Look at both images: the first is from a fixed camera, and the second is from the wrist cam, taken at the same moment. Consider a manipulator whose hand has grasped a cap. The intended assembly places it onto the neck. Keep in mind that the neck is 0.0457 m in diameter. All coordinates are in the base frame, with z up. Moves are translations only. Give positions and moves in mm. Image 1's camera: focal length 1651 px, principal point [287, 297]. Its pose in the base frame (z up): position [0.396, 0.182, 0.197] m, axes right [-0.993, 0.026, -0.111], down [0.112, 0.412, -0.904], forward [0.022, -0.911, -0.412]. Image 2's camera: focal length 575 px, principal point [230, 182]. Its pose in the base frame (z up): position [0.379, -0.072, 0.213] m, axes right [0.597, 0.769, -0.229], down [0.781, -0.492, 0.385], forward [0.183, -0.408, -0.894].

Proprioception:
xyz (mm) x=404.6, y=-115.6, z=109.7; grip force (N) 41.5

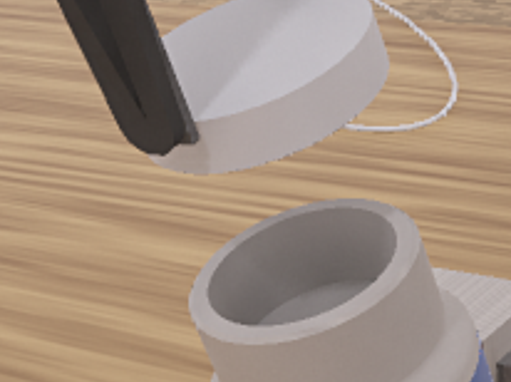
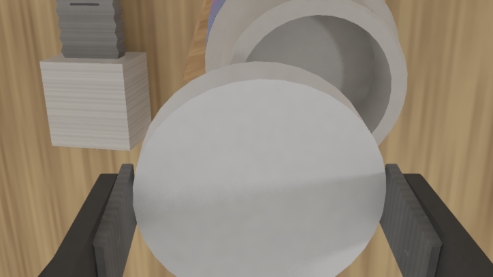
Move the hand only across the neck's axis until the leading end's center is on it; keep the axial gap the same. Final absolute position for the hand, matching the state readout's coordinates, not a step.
x=406.8, y=-98.1, z=106.7

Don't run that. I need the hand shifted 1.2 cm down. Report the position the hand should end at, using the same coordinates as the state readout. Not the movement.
x=404.6, y=-115.6, z=97.7
